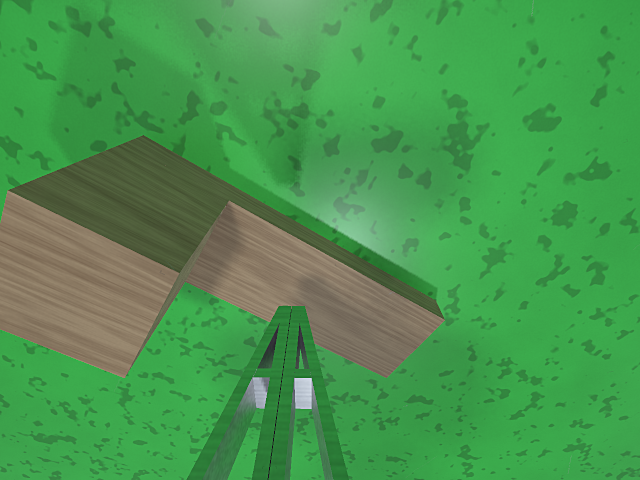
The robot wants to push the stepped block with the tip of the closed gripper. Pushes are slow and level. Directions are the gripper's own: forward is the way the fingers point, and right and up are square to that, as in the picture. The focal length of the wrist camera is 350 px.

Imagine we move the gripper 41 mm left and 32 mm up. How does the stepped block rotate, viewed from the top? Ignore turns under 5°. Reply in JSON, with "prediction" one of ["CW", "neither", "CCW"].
{"prediction": "CCW"}
